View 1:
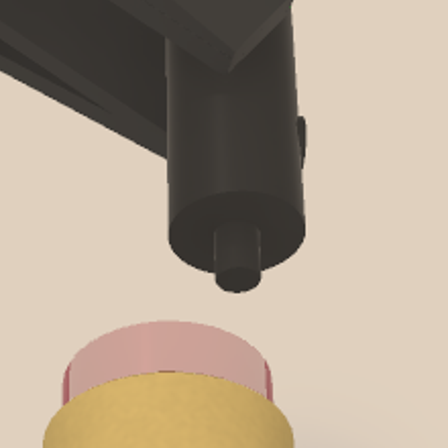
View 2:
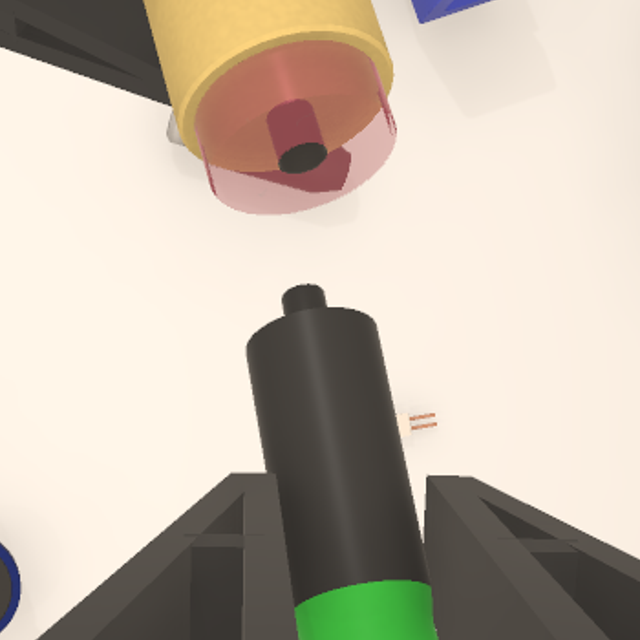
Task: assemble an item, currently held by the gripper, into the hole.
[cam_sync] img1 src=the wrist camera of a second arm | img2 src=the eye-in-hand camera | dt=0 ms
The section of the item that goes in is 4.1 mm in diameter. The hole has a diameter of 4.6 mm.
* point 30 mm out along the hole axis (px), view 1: [163, 136]
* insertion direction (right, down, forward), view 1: [-0.02, 0.85, -0.53]
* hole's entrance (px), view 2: [302, 158]
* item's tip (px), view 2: [302, 294]
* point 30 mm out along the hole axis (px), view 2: [391, 448]

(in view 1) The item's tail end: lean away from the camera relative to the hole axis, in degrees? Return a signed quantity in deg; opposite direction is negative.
-5

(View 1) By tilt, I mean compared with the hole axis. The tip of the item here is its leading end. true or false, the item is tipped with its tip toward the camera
false
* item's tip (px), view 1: [238, 280]
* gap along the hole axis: 10.7 mm

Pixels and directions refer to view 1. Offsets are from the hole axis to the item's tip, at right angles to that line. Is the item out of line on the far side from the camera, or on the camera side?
On the camera side, 1.1 mm.
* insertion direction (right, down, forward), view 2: [-0.23, -0.91, 0.35]
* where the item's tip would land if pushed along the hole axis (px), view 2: [274, 200]
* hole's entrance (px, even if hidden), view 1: [167, 387]
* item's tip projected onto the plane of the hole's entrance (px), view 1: [242, 376]
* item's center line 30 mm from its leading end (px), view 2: [360, 596]
